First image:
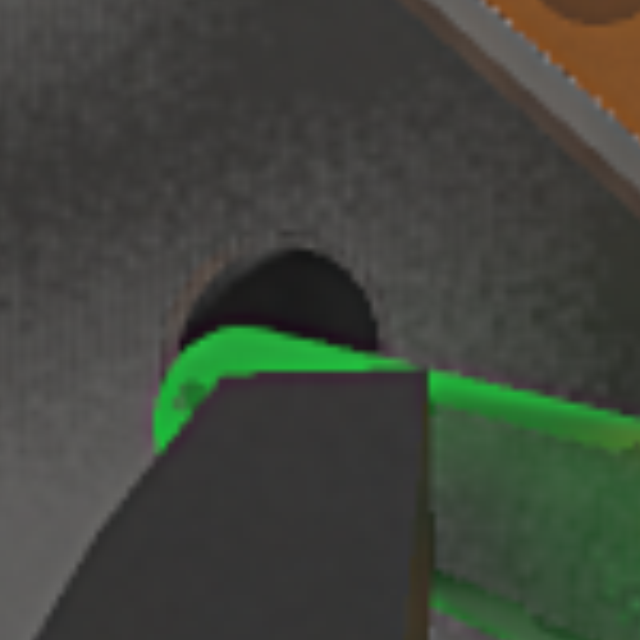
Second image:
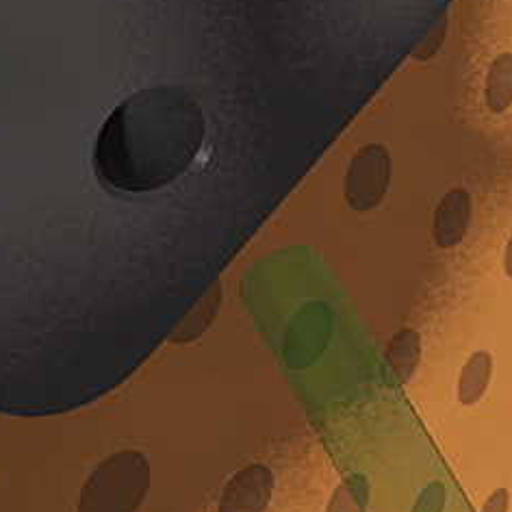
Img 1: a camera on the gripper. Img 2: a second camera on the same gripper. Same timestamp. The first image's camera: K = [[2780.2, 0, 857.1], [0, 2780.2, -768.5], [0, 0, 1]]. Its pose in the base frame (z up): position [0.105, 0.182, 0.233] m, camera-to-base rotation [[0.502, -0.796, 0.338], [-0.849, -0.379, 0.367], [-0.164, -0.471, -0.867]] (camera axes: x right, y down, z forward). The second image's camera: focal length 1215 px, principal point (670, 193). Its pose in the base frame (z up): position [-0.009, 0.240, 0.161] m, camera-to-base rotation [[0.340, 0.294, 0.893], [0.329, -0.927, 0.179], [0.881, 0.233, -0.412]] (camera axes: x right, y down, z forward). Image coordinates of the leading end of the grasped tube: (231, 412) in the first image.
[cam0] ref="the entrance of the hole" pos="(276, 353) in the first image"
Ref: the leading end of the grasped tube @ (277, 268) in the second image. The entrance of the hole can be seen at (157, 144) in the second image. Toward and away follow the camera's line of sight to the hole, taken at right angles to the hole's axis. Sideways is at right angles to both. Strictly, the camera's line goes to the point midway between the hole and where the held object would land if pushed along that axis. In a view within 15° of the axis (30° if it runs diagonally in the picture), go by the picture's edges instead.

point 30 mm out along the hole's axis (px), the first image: (183, 386)
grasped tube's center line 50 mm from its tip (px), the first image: (558, 526)
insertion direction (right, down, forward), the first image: [-0.03, 0.32, 0.95]
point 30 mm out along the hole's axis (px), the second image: (325, 275)
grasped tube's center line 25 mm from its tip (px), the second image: (400, 481)
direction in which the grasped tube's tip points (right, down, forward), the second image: [-0.56, -0.78, 0.30]
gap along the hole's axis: 24.9 mm
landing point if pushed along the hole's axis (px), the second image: (141, 160)
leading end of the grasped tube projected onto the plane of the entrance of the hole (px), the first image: (302, 381)

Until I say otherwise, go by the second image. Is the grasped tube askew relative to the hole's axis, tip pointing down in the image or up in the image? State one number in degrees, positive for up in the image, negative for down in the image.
19

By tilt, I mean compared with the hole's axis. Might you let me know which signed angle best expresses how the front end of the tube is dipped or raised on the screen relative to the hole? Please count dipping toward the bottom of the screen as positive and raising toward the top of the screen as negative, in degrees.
-19°

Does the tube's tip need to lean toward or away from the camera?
It needs to lean away from the camera.

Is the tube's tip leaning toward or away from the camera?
It's leaning toward the camera.
